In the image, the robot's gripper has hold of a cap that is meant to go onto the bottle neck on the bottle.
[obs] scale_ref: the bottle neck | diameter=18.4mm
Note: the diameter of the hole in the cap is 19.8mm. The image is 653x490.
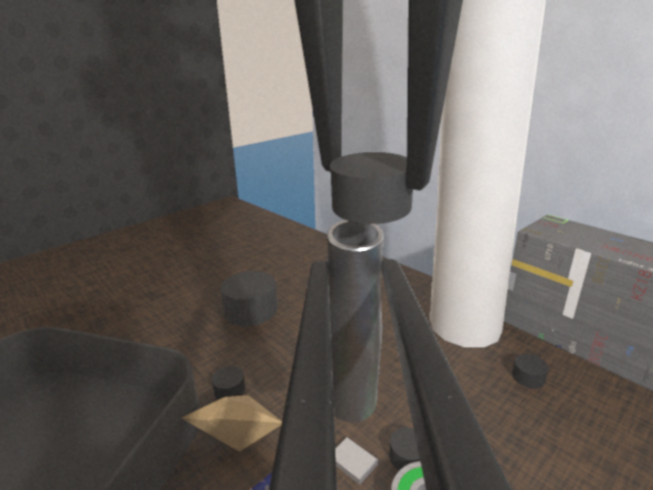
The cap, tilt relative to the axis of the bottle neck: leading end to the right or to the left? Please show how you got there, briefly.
Leading end at (371, 207)
10 mm back along its center line: (371, 176)
If it were straight, that would be at (373, 177)
The difference has a component of 1.3 px to the left
At about 3.4 px/mm, that's 1.3 / 3.4 = 0.4 mm
Its rear end leans asin(0.4 / 10) = 2° that way, so its leading end points to the right
Final answer: Right
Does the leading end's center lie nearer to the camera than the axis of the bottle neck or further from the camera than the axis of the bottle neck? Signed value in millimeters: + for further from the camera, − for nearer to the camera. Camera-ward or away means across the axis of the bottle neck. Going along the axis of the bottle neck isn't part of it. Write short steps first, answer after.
Leading end at (371, 207), bottle neck at (355, 233)
Gap along the axis ≈ 10.6 mm
Pushed straight on, it lands at (370, 236)
Its miss has a component of 2.3 px nearer to the camera
Scale that way ≈ 1.71 px/mm
Offset = 2.3 / 1.71 = 1.3 mm
Final answer: -1.3
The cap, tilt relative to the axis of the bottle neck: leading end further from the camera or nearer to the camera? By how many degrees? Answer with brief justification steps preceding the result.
If it were straight, the cap would be seen about 60° from end-on
It's seen about 66° from end-on
Its rear end leans 66 - 60 = 6° further from the camera, so its leading end points nearer to the camera
Final answer: Nearer, 6°
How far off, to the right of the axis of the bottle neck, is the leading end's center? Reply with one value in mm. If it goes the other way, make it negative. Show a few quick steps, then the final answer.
Leading end at (371, 207), bottle neck at (355, 233)
Gap along the axis ≈ 10.6 mm
Pushed straight on, it lands at (370, 236)
Its miss has a component of 15.0 px to the right
Scale that way ≈ 3.1 px/mm
Offset = 15.0 / 3.1 = 4.8 mm
Final answer: 4.8
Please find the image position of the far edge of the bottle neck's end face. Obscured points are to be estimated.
(356, 218)
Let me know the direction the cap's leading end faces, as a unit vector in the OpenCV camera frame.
[0.05, 0.88, 0.47]
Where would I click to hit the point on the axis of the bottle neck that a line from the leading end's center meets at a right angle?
(356, 204)
